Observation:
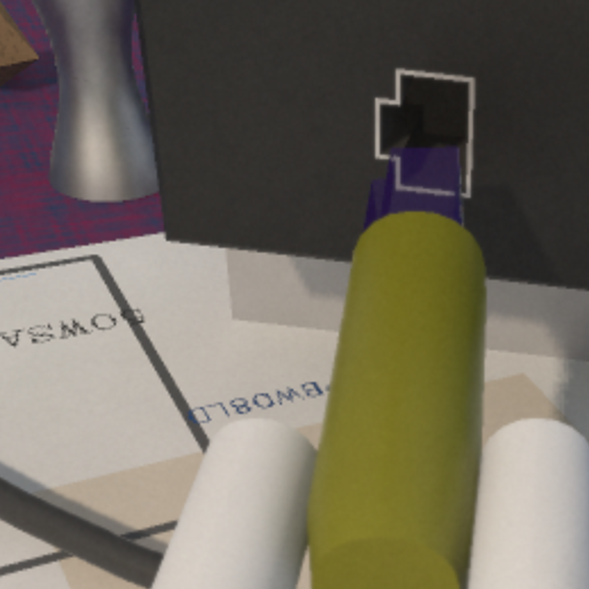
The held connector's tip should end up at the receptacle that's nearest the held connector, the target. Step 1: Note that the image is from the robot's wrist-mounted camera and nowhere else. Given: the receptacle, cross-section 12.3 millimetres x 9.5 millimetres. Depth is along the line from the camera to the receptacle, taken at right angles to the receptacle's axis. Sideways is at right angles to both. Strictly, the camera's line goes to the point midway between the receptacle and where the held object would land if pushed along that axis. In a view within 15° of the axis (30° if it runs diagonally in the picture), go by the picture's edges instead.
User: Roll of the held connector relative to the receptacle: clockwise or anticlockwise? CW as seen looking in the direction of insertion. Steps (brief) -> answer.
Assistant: Across its leading end, its midline runs from [385, 200] to [473, 199]
Matched to the receptacle, that would run from [385, 197] to [473, 202]
So it's rolled about 5° anticlockwise
Final answer: anticlockwise

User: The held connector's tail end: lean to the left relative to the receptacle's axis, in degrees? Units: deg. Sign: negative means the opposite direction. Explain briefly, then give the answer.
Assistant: Leading end at [429, 199]
50 mm back along its center line: [393, 548]
If it were straight, that would be at [308, 506]
The difference has a component of 95.4 px to the right
At about 14.28 px/mm, that's 95.4 / 14.28 = 6.7 mm
Its tail end leans asin(6.7 / 50) = 8° that way, so its leading end points to the left
Final answer: -8

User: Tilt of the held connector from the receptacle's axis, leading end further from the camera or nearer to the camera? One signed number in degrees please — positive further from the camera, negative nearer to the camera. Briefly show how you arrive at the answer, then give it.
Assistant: If it were straight, the held connector would be seen about 27° from end-on
It's seen about 29° from end-on
Its tail end leans 29 - 27 = 2° further from the camera, so its leading end points nearer to the camera
Final answer: -2

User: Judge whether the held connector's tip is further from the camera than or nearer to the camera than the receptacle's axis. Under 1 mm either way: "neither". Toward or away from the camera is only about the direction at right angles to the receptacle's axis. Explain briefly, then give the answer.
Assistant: Leading end at [429, 199], receptacle at [434, 135]
Gap along the axis ≈ 10.4 mm
Pushed straight in, it lands at [446, 158]
Its miss has a component of 15.9 px further from the camera
Scale that way ≈ 8.73 px/mm
Offset = 15.9 / 8.73 = 1.8 mm
Final answer: further

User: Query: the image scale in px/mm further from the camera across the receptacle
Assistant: 8.8

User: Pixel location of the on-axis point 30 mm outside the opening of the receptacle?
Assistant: [377, 268]
